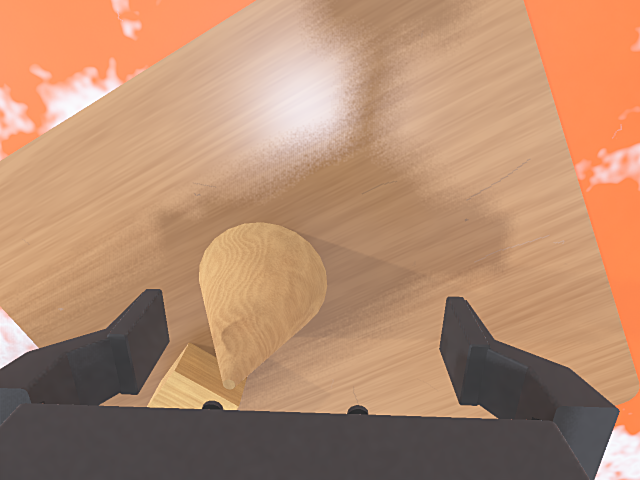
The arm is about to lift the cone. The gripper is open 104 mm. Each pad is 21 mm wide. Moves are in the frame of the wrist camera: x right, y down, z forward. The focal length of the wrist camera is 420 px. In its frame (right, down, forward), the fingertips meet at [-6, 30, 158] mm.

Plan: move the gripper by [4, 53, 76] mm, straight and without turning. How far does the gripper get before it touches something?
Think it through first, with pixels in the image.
Path of the gripper's tip: [303, 319] to [315, 388]
Height above the table: 69 mm to 19 mm
After 83 mm, a finger hits the block at [218, 397].
Answer: About 83 mm

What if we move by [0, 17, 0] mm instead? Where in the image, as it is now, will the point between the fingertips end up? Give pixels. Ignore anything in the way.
[303, 365]

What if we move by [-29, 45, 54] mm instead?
[249, 388]
